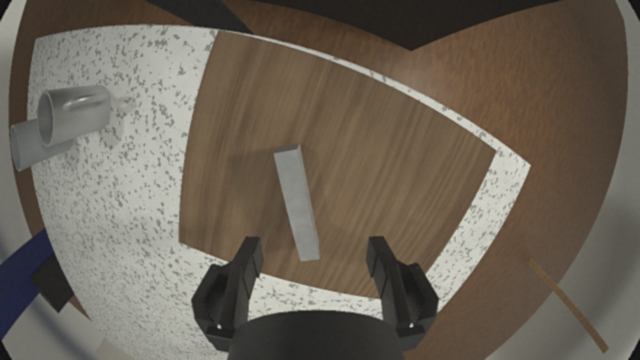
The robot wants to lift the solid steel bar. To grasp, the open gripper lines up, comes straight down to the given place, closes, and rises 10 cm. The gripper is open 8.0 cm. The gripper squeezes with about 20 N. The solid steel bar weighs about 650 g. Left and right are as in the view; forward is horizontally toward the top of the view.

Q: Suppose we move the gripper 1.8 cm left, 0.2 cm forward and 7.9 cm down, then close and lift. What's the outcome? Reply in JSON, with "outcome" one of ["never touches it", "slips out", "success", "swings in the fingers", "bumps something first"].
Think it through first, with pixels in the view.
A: Open fingertips: (260, 202) and (335, 202)
Their height above the table: 1.0 cm
Way in: clear.
The fingers overlap it by 2.2 cm from their tips.
Width at the pads: 2.4 cm
Once gripped, the pads press on it head-on.
Weight: about 650 g
Center of mass: (299, 205), 0.1 cm horizontally from the middle of where it's gripped
The pads can hold that.
Answer: {"outcome": "success"}
